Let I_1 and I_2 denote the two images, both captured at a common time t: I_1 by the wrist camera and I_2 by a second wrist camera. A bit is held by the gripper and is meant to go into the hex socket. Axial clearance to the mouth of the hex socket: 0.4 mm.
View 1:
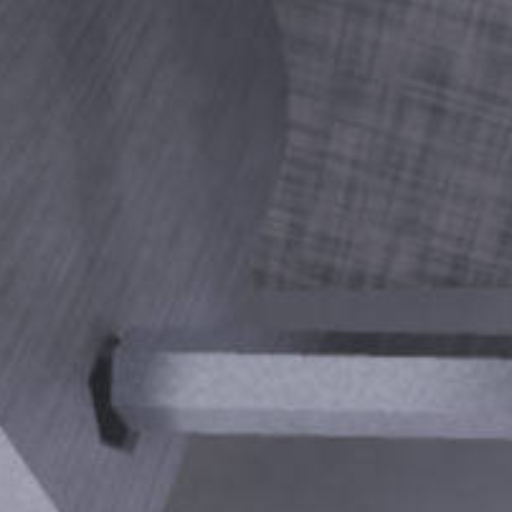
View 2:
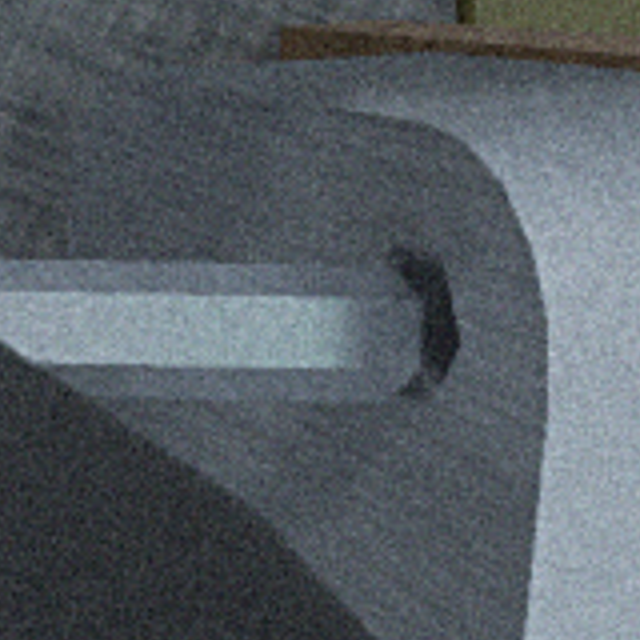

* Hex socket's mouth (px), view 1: (120, 394)
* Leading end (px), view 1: (125, 379)
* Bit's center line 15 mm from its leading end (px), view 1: (327, 383)
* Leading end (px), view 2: (394, 334)
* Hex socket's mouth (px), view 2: (411, 324)
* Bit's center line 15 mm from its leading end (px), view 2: (124, 329)
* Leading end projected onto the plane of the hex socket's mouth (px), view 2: (401, 334)
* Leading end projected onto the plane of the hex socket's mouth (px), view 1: (119, 379)

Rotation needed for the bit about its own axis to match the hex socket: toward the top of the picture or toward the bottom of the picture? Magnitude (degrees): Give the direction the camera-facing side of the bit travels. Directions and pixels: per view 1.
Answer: 17 degrees down

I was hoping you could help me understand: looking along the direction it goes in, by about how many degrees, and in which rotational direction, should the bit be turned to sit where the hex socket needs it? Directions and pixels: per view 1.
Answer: 17° counterclockwise

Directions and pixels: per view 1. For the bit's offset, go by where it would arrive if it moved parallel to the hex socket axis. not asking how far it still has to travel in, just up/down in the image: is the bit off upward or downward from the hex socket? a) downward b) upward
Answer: b

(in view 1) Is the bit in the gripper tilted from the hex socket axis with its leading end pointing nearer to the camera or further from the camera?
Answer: Nearer

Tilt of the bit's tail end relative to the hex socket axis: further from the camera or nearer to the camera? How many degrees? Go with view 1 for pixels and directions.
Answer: 3 degrees further

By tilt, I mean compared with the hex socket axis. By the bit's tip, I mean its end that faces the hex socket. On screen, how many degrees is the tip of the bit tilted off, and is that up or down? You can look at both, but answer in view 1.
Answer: 3°, up

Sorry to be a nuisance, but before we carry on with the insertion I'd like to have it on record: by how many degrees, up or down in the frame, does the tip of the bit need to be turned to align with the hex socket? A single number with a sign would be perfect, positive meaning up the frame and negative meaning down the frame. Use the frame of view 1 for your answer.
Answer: -3°

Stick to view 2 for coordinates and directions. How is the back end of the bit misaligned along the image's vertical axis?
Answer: Tilted up

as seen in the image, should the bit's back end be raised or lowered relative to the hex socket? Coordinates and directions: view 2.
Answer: it should be lowered.

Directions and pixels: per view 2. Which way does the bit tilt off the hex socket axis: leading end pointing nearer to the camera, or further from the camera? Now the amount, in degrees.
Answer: 1 degree further
